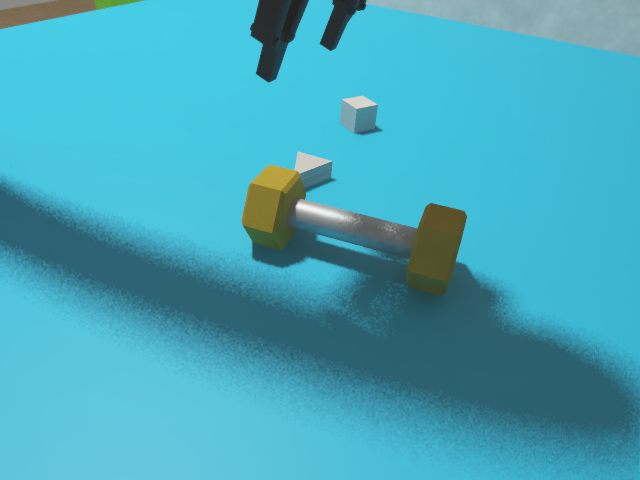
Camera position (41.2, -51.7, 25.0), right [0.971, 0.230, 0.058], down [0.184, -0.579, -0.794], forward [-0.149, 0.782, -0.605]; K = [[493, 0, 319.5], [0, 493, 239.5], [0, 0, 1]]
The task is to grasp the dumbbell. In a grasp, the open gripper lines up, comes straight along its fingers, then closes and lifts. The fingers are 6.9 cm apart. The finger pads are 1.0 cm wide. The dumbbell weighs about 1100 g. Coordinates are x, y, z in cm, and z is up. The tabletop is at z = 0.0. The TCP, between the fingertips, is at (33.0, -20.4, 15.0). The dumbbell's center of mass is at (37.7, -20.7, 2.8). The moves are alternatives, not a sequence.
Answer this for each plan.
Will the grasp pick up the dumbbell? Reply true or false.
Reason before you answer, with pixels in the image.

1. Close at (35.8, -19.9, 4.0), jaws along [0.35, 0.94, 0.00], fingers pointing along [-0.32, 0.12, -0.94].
Open fingertips: (305, 225) and (353, 187)
Their height above the table: 4.0 cm
Way in: clear.
The fingers overlap it by 0.2 cm from their tips.
They meet a corner or a slope.
That's too steep for friction to hold.
Answer: false

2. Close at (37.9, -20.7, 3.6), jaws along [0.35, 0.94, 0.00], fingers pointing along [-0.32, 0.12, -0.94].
Open fingertips: (330, 242) and (376, 201)
Their height above the table: 3.6 cm
Way in: clear.
The fingers overlap it by 0.6 cm from their tips.
They meet a corner or a slope.
That's too steep for friction to hold.
Answer: false
